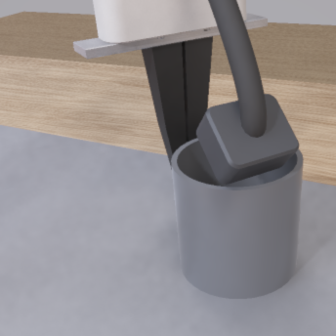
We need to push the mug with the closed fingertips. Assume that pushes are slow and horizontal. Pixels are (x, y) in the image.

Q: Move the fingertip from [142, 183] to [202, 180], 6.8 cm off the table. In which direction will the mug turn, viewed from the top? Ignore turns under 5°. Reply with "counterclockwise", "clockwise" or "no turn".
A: counterclockwise
